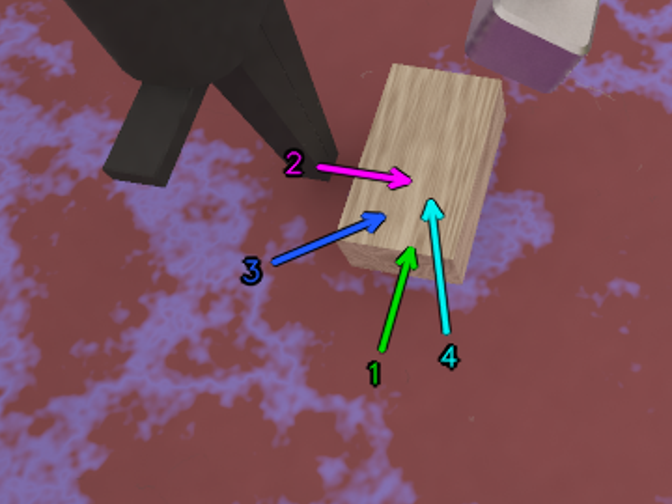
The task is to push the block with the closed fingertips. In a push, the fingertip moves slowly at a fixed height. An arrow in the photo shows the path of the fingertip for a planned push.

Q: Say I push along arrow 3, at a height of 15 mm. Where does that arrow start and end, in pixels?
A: From [274, 262] to [381, 217]

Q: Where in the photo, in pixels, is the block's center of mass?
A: [426, 172]

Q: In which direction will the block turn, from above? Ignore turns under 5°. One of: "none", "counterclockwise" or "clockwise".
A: counterclockwise
